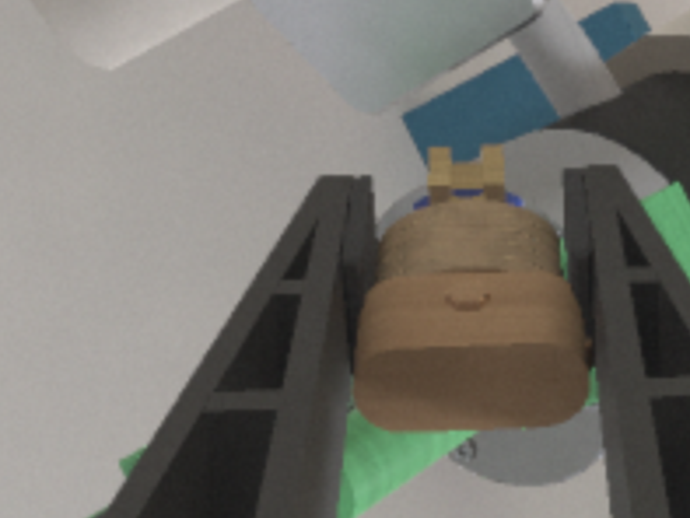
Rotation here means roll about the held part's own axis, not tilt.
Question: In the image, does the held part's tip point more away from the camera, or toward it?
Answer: away
